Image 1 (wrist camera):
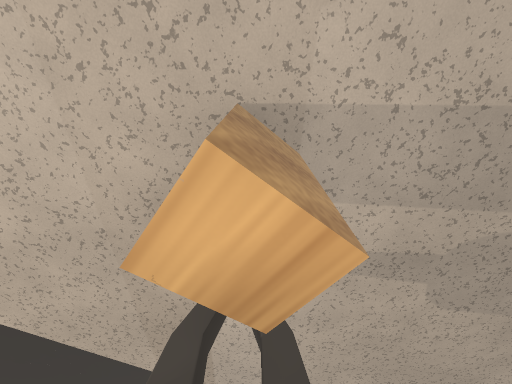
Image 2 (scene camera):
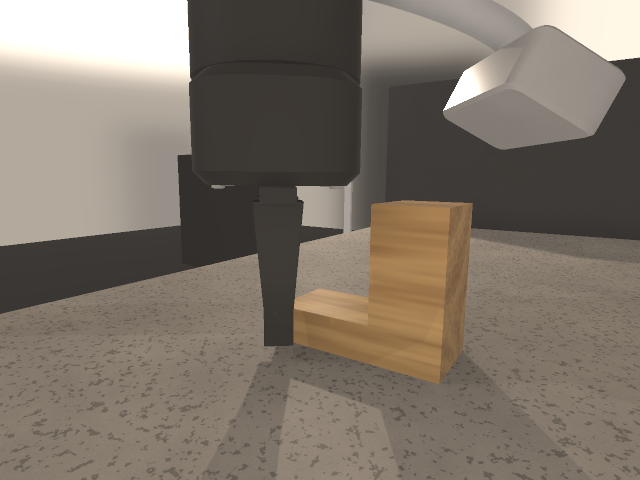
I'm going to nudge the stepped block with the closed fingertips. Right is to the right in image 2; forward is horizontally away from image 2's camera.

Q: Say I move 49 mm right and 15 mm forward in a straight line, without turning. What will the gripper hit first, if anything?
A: The stepped block
